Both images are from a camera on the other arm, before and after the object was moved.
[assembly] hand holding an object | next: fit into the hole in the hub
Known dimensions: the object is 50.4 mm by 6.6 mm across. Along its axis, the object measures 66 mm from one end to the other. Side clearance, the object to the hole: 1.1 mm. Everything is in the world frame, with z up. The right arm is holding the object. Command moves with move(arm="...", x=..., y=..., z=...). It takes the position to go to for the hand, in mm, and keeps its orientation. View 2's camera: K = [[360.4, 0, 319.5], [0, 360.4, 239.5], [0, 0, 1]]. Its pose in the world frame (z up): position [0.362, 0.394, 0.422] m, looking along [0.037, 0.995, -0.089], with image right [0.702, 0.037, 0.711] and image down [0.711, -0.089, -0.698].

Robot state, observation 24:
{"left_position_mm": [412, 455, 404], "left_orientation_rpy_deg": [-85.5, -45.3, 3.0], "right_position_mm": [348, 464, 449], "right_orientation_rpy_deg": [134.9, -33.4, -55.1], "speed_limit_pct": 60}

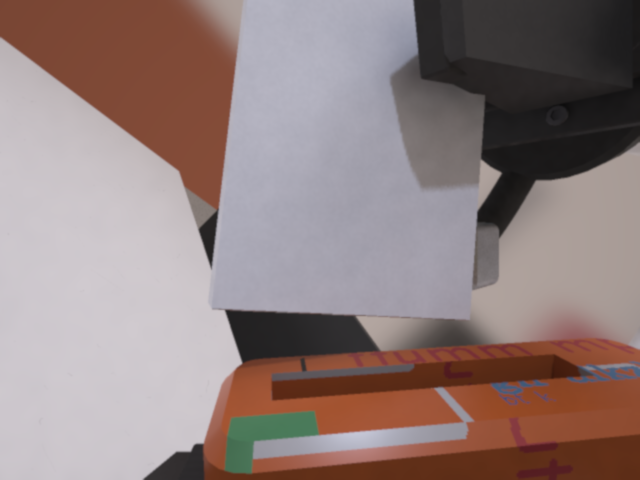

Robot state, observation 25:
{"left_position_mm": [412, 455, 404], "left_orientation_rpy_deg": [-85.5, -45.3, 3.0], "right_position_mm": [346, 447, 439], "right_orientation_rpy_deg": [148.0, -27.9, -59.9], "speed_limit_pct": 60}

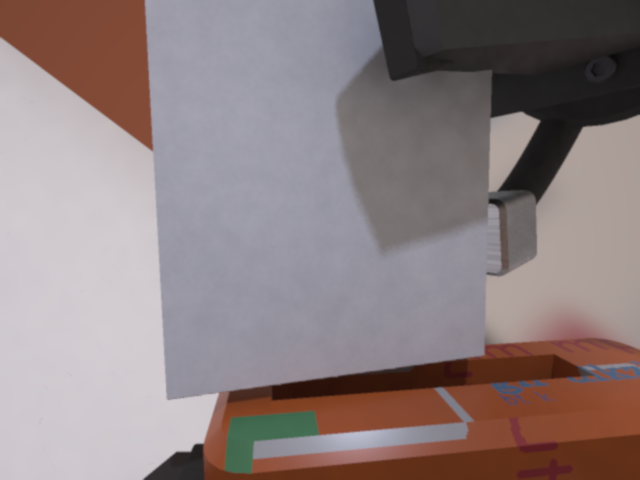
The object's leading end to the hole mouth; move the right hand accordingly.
move(arm="right", x=358, y=449, z=449)
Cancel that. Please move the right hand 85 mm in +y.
move(arm="right", x=346, y=532, z=439)
